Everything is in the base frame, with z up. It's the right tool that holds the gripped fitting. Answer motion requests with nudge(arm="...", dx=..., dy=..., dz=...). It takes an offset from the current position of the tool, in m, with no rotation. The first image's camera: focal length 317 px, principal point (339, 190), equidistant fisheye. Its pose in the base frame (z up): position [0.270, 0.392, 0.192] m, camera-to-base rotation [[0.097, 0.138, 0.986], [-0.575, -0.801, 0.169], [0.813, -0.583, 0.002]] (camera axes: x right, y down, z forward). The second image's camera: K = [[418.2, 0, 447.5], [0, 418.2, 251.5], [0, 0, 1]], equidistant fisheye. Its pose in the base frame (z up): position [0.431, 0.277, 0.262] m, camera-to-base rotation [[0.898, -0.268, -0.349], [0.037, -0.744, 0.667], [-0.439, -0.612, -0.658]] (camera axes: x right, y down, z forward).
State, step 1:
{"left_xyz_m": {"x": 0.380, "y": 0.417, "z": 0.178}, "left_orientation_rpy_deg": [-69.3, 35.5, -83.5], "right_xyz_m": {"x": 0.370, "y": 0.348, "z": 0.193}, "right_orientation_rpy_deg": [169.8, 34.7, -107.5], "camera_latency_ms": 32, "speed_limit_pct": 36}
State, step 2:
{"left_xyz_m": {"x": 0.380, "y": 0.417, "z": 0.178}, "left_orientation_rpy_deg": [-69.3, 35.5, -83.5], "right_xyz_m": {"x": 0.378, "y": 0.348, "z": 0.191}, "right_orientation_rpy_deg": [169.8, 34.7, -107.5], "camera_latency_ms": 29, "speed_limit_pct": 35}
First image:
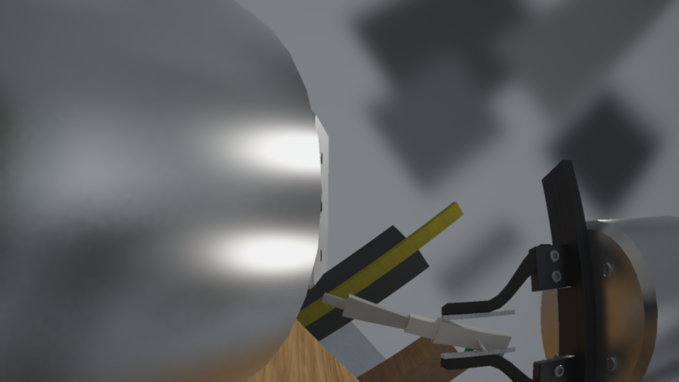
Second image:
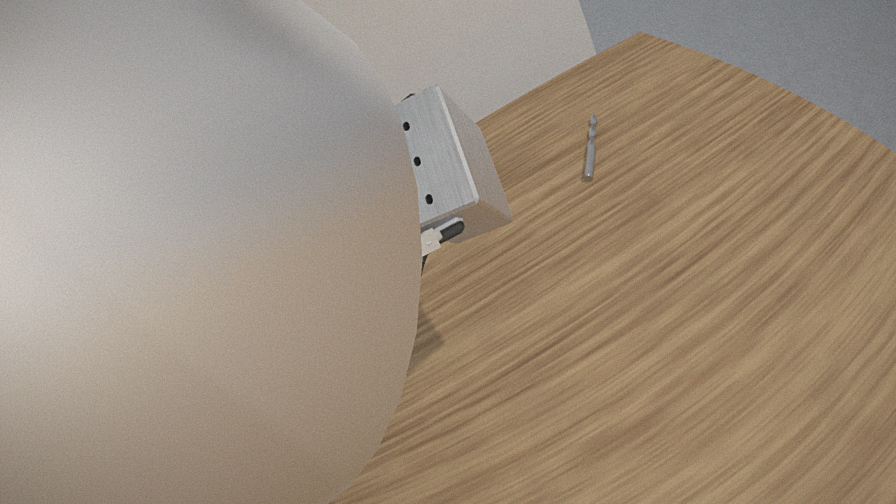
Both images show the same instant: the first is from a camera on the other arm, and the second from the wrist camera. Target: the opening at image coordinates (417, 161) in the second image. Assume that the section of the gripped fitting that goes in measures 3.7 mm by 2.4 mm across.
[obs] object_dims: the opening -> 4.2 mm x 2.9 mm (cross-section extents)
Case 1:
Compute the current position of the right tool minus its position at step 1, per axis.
{"x": 0.008, "y": 0.000, "z": -0.002}

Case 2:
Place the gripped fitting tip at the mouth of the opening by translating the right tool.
nudge(arm="right", dx=-0.002, dy=0.025, dz=0.018)
